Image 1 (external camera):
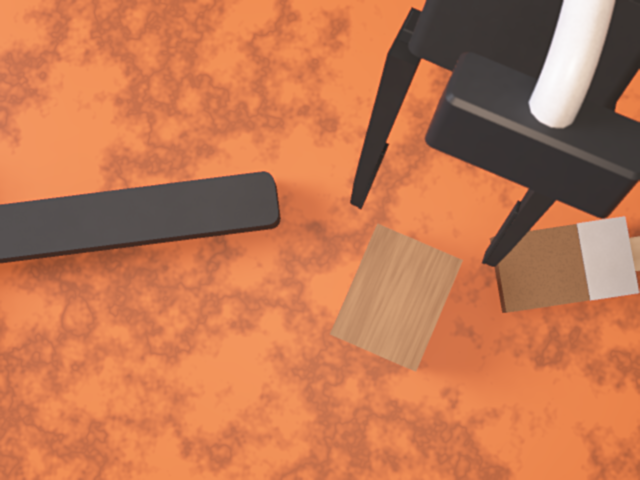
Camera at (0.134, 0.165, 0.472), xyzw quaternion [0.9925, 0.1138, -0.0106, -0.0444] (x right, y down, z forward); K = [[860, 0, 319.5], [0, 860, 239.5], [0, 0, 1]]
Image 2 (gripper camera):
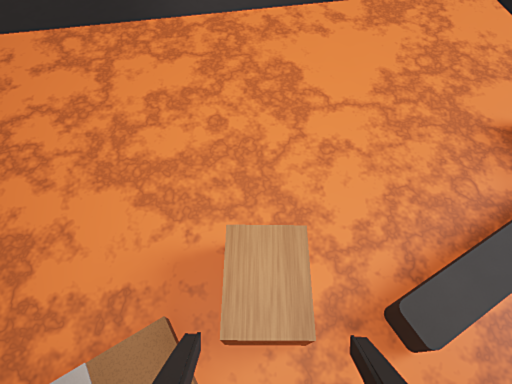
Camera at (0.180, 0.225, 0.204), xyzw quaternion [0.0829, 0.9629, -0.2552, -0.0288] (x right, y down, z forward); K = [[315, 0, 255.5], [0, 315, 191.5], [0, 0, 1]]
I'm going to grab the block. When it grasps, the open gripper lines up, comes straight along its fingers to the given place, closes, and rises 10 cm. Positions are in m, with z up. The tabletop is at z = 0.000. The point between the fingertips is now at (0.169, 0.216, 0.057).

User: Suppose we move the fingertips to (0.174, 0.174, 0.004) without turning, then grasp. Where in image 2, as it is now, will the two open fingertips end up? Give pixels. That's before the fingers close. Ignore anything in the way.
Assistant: (197, 276) and (297, 278)

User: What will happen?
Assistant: A finger hits the block on the way in.

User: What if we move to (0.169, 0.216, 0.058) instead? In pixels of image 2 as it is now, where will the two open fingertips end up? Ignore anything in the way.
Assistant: (200, 340) and (350, 343)

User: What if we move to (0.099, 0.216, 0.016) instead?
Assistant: (335, 323) and (448, 325)

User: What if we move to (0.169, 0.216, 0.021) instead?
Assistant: (210, 346) and (331, 349)

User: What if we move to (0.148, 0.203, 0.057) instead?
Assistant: (244, 299) and (384, 302)

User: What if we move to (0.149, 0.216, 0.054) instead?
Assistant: (245, 333) and (389, 336)

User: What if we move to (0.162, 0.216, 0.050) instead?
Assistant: (217, 339) and (358, 342)
